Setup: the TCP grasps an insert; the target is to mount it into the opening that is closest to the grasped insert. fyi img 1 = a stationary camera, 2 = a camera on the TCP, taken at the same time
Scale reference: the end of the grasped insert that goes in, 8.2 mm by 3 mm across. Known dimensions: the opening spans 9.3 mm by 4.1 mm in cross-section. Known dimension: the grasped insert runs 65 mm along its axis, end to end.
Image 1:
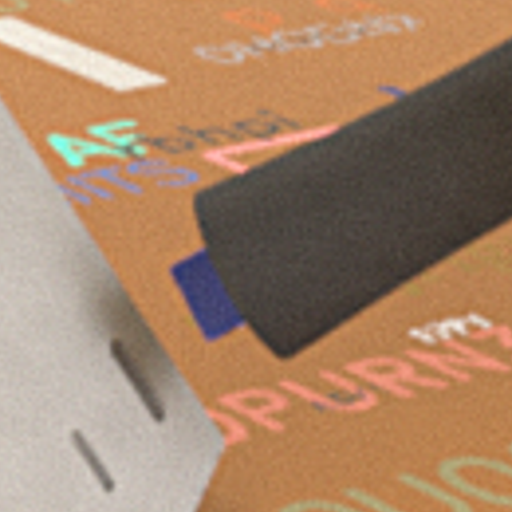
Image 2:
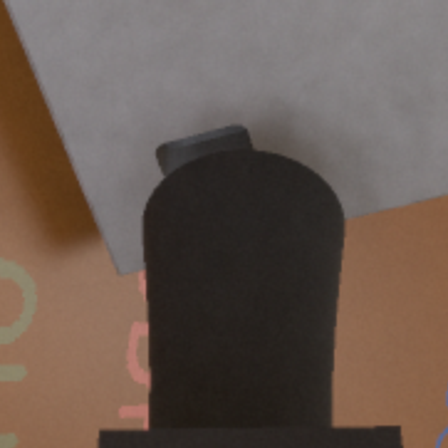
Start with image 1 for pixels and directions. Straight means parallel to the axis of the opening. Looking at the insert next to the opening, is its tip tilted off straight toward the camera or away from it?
Its tip is tilted off toward the camera.

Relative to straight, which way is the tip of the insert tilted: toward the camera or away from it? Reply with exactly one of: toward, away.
toward

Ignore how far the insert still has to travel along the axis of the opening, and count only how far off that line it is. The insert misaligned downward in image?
No

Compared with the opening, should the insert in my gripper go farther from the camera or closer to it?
It should go farther from the camera.
